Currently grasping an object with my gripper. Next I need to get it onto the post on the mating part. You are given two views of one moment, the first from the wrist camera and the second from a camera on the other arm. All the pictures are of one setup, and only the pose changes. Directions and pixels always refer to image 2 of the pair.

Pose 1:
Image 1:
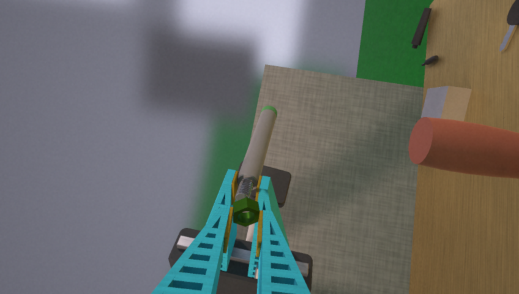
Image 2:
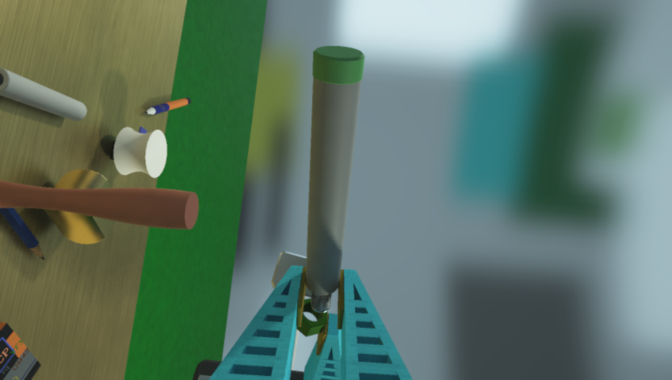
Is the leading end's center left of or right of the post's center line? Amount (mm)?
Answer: Left, 3.0 mm
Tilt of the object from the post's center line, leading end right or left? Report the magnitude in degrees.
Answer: Right, 17 degrees
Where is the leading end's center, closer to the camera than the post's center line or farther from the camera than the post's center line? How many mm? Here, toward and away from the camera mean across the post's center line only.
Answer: Farther, 1.5 mm
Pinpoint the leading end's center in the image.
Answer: (312, 311)
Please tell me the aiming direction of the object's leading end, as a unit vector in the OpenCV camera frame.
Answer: [0.36, -0.77, -0.52]
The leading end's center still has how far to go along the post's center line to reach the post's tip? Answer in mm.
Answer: 6.3 mm

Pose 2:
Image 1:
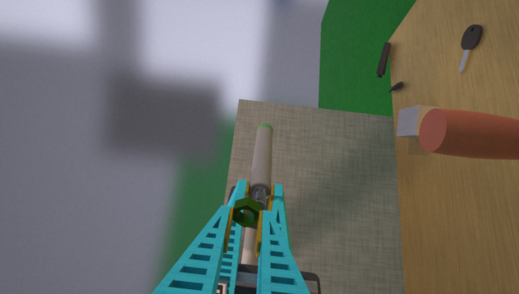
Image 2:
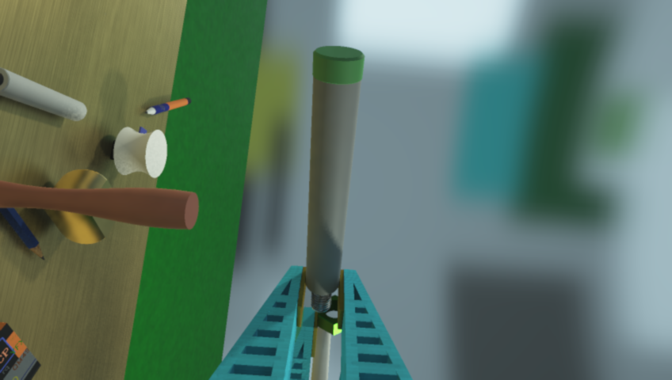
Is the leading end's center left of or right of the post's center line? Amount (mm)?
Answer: Right, 5.6 mm
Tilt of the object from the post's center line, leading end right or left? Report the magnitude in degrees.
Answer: Left, 2 degrees
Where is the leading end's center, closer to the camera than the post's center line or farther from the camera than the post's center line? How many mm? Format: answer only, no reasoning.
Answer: Farther, 0.5 mm
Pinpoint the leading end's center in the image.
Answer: (334, 308)
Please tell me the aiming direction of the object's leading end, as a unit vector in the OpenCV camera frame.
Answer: [0.04, -0.84, -0.54]
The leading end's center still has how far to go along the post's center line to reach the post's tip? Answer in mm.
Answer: 2.0 mm
